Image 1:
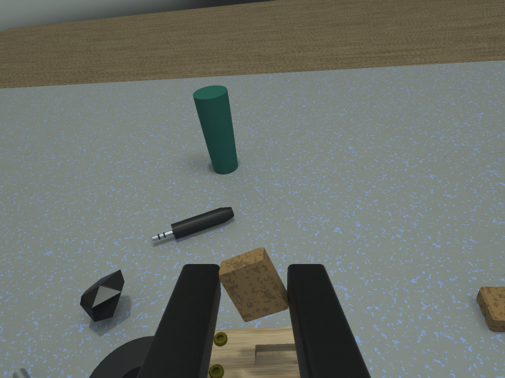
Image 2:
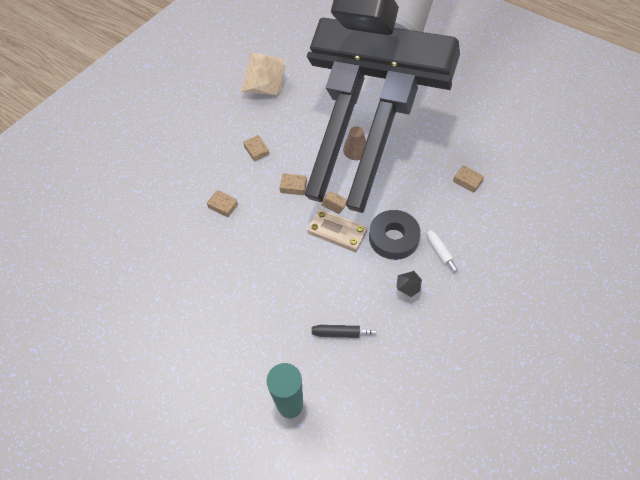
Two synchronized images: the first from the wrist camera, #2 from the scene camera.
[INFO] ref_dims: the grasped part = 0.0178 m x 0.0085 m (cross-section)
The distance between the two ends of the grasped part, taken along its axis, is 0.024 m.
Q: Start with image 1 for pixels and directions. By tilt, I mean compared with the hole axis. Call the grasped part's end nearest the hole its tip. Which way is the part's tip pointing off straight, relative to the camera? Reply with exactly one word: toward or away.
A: toward

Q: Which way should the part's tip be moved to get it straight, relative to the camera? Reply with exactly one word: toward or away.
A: away
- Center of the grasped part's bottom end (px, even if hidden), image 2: (331, 205)
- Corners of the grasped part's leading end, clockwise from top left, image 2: (325, 198), (341, 206), (338, 213), (322, 205)

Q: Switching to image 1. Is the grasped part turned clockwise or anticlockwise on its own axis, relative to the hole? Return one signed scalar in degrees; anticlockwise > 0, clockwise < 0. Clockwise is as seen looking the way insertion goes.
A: 2
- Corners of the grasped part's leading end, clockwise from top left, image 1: (249, 309), (286, 297), (286, 309), (248, 321)
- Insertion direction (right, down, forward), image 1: [0.13, 0.80, 0.59]

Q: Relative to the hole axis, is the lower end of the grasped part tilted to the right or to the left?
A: Right
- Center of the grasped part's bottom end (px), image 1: (267, 309)
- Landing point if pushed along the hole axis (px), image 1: (275, 354)
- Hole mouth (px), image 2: (331, 226)
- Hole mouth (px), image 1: (276, 354)
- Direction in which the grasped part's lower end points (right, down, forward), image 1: [0.43, 0.85, 0.31]
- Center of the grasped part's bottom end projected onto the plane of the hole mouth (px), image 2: (331, 226)
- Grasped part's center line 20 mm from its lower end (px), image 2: (336, 200)

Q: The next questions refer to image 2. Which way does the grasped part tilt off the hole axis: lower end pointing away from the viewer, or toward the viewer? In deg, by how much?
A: Away, 21 degrees

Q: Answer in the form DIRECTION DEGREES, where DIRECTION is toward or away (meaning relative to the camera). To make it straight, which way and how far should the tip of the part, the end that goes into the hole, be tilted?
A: toward 21

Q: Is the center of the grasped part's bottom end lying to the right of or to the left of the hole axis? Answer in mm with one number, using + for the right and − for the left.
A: 0

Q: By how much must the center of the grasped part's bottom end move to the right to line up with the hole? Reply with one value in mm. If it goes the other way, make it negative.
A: 0
